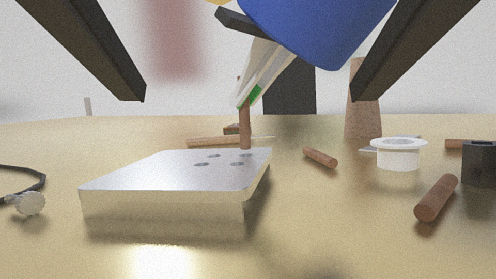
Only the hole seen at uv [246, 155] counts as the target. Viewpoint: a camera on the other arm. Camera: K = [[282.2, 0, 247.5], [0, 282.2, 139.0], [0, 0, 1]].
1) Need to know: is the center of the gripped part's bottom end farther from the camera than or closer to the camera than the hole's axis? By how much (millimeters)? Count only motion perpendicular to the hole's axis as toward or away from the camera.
Can't tell exactly from this view: somewhere between 5 mm farther and 20 mm farther. I'd look again from closer, or from another side.

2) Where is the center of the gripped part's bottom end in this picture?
x=245, y=148

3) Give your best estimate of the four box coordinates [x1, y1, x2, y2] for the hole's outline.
[238, 153, 253, 156]

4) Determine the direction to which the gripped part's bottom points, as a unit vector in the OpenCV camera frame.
[0.03, 0.99, 0.16]

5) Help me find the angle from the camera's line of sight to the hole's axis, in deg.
78

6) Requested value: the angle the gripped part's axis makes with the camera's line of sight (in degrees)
79

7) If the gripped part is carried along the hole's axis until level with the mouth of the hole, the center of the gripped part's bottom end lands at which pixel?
x=245, y=152
